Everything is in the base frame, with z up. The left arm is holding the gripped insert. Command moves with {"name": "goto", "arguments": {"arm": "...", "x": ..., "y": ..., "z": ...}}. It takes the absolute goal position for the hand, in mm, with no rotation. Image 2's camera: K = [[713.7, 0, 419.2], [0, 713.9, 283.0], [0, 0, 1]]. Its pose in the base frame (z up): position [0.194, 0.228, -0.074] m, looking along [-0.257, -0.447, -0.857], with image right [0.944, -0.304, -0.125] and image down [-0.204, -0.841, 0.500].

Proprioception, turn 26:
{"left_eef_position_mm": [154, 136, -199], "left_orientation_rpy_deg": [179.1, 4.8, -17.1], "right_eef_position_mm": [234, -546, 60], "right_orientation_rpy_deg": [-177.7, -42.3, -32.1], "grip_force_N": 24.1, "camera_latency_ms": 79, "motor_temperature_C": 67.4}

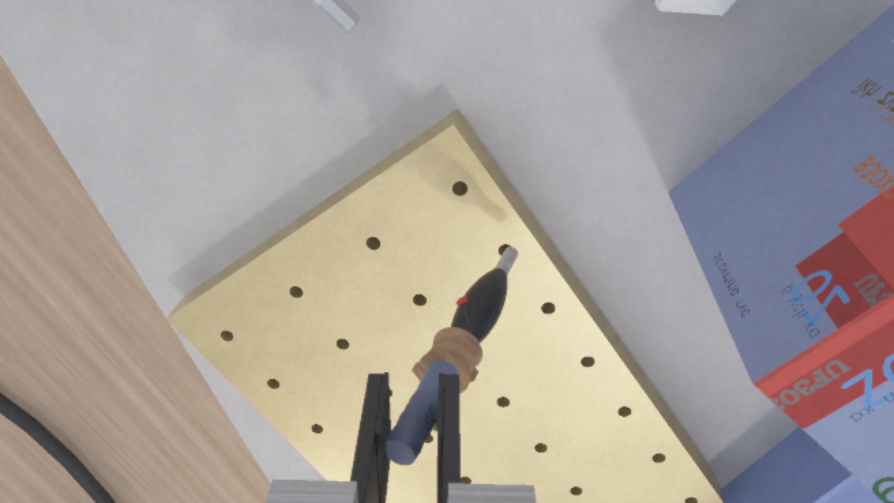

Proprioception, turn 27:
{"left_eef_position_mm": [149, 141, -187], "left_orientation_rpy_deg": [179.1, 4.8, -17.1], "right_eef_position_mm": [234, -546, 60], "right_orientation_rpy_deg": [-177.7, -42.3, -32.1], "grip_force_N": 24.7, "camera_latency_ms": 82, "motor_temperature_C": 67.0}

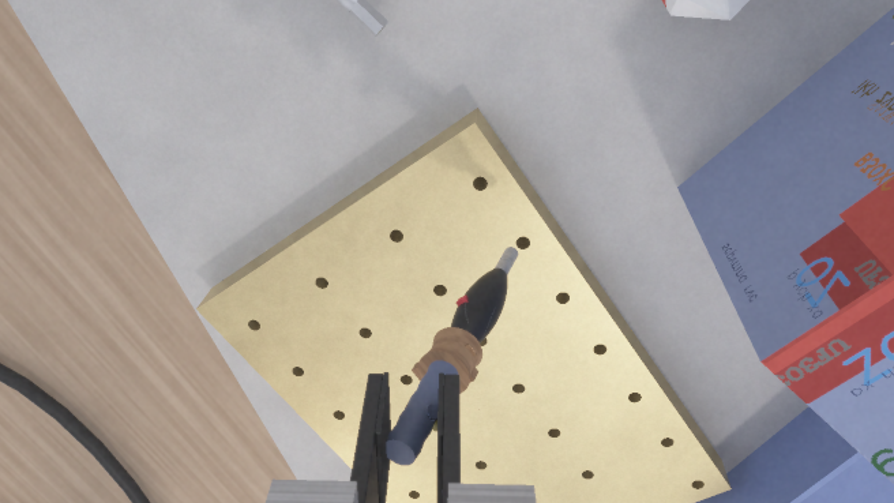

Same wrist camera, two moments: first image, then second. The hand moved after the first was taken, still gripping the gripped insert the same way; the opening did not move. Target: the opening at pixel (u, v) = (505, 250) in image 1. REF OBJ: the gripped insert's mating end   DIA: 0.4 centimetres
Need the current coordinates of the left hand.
[149, 141, -187]

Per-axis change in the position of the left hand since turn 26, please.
[-5, 5, 12]

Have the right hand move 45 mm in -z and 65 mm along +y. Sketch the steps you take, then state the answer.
Now at [234, -546, 60]
Move by [0, 65, -45]
x: 234 + 0 = 234
y: -546 + 65 = -481
z: 60 - 45 = 15
=> {"name": "goto", "arguments": {"arm": "right", "x": 234, "y": -481, "z": 15}}
